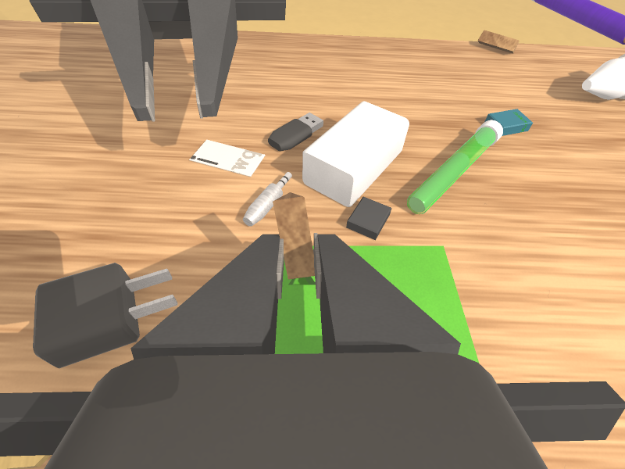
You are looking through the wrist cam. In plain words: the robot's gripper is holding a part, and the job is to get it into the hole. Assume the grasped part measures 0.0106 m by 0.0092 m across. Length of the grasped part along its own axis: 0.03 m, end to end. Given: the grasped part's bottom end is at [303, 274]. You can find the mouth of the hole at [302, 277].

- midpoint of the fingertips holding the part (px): [298, 244]
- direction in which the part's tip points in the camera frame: [0.15, 0.92, 0.36]
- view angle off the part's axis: 64°
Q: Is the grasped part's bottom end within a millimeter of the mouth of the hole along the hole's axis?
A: no
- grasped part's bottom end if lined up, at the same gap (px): [302, 264]
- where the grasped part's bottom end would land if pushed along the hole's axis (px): [302, 286]
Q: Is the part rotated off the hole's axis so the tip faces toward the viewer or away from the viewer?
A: toward
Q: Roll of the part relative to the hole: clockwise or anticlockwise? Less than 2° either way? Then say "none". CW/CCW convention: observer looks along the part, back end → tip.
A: none
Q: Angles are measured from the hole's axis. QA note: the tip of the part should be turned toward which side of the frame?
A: Left
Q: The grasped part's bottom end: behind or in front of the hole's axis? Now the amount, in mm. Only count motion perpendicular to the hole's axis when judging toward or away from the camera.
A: in front, 4.0 mm
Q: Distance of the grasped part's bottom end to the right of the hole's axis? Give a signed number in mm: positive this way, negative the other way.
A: 0.3
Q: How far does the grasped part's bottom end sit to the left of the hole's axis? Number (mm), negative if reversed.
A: -0.3
